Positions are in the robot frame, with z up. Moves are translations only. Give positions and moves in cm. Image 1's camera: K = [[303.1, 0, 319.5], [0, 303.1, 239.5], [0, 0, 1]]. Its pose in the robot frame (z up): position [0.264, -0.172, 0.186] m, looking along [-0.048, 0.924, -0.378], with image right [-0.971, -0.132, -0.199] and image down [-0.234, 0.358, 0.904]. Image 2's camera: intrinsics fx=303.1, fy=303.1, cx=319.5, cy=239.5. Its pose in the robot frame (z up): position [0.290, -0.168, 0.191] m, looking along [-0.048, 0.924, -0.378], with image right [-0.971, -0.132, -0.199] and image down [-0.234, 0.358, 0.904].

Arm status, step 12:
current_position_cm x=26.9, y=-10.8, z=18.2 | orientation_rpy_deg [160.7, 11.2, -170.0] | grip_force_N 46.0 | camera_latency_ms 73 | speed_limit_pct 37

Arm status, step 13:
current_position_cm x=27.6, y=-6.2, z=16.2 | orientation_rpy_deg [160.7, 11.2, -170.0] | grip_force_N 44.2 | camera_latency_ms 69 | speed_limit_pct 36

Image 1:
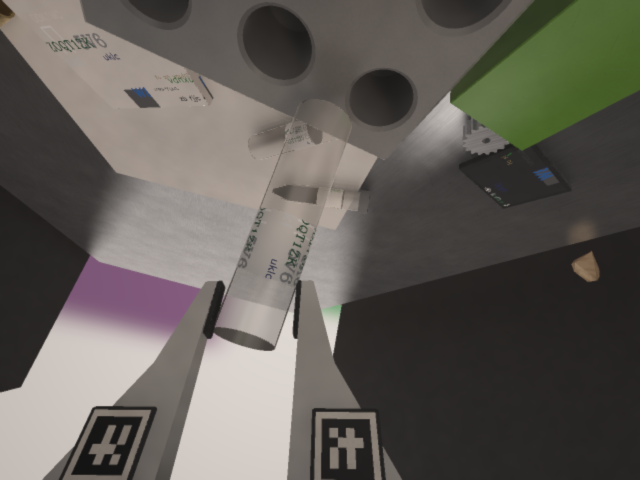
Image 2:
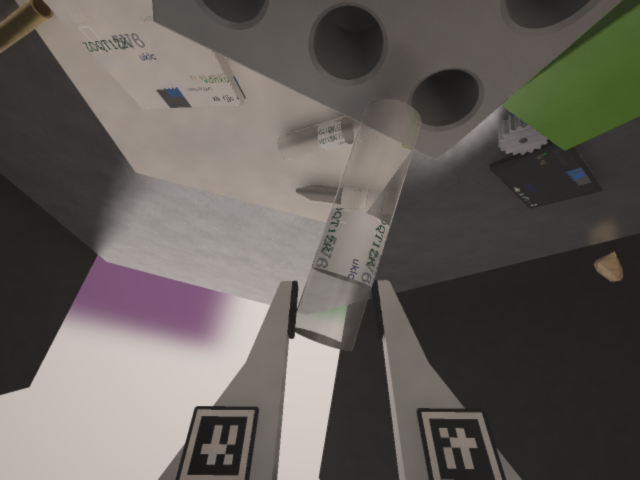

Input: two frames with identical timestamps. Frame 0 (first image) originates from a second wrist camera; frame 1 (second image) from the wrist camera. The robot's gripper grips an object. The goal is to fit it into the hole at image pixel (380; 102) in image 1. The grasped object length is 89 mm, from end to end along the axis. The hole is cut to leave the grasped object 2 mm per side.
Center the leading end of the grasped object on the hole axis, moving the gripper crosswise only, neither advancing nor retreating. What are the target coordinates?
x=25.5, y=-6.3, z=16.1
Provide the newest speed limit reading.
36%
